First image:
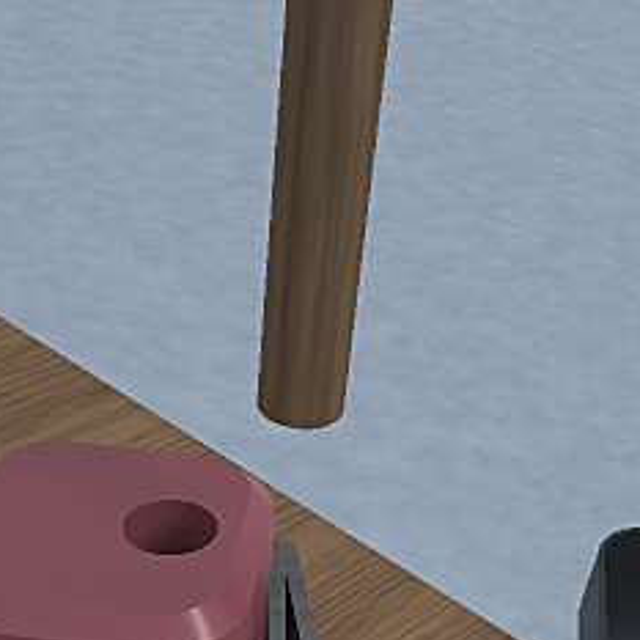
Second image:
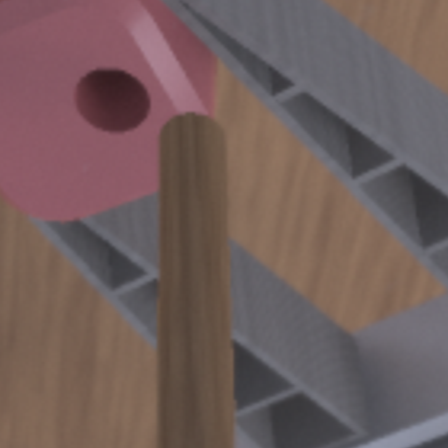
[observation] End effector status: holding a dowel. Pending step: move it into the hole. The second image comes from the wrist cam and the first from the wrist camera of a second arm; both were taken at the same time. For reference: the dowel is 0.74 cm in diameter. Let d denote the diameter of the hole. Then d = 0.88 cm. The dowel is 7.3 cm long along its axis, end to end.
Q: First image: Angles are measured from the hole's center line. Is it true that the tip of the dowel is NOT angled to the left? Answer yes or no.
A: no

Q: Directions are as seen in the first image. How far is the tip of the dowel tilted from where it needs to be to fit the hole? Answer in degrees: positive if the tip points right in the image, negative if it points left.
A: -2°

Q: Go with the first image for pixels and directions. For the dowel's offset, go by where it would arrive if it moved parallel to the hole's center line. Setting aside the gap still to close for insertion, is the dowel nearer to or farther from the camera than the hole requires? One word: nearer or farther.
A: nearer

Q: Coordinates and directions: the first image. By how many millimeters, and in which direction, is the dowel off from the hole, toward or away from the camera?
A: 1.4 mm toward the camera

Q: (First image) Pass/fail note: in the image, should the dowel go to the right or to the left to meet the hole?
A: To the left
